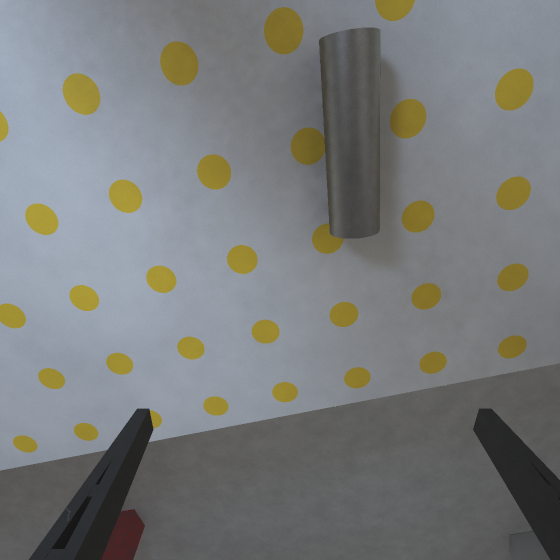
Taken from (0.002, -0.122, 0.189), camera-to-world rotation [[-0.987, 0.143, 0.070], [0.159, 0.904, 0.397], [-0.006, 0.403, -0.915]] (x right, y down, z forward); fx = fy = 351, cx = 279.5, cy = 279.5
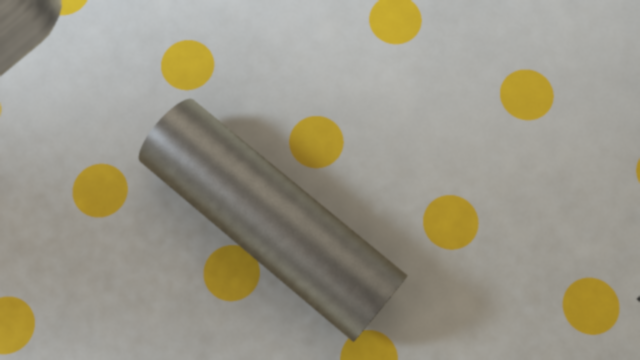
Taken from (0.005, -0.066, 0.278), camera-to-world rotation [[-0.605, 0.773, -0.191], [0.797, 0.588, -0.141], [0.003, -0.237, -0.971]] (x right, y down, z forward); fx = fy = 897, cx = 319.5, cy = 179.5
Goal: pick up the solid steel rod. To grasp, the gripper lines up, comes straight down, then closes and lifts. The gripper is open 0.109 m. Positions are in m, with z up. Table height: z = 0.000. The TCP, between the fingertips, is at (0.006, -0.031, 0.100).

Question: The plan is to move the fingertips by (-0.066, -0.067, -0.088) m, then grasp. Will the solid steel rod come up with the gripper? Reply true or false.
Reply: true

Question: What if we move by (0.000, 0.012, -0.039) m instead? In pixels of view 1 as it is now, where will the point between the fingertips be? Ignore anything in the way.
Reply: (309, 371)

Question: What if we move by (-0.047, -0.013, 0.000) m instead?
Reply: (456, 371)

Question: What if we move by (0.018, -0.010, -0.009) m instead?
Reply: (257, 385)

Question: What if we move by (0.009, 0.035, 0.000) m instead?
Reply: (300, 491)

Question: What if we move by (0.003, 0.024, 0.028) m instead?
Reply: (320, 557)

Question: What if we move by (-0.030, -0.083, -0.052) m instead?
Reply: (355, 135)

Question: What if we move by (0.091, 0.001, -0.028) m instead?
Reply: (98, 395)

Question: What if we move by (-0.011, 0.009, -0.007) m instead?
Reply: (344, 421)
